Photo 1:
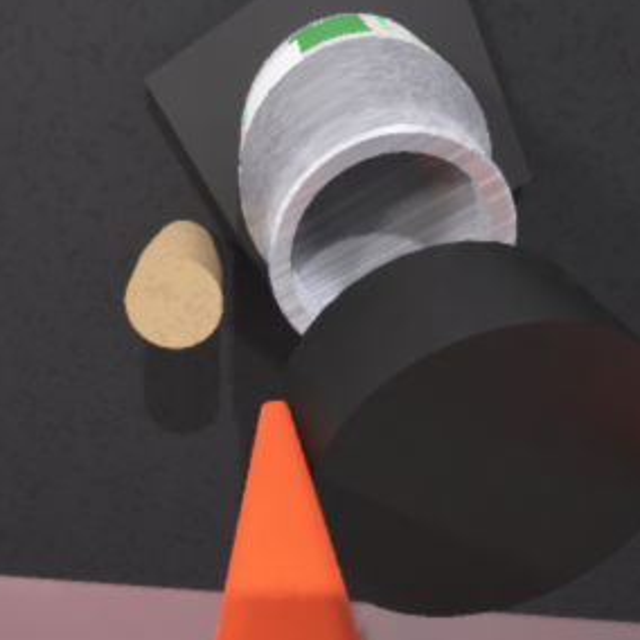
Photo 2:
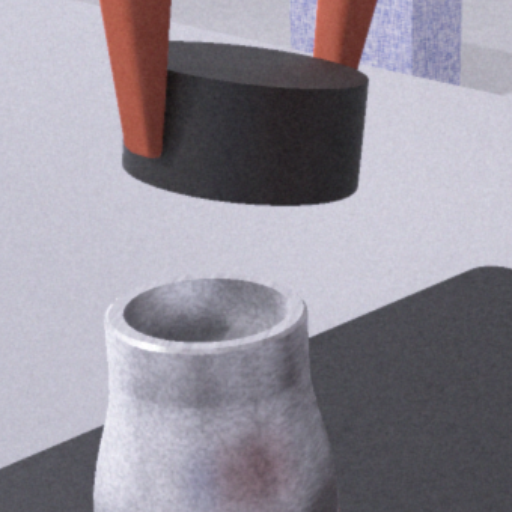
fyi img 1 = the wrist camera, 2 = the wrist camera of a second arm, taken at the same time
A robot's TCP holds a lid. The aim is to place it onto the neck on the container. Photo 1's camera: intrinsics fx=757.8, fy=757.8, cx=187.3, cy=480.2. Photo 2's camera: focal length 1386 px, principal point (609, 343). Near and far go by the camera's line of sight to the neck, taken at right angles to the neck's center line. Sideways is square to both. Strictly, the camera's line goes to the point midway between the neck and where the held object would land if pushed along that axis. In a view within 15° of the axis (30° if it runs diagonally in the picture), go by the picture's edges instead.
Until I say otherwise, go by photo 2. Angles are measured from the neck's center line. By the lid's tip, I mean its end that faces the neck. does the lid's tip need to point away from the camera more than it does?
yes
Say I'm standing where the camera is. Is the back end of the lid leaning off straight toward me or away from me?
Away
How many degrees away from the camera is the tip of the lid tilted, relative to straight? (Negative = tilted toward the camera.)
-4.5°
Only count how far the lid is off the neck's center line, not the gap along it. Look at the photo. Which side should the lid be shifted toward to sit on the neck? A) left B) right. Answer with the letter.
A
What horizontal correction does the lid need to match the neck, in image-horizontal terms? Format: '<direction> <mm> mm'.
left 7.8 mm
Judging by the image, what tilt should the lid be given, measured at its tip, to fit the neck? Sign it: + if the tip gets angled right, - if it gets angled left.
6.7°
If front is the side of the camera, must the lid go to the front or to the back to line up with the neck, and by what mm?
To the back, 3.9 mm.
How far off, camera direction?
3.9 mm too close to the camera.
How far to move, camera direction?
3.9 mm away from the camera.
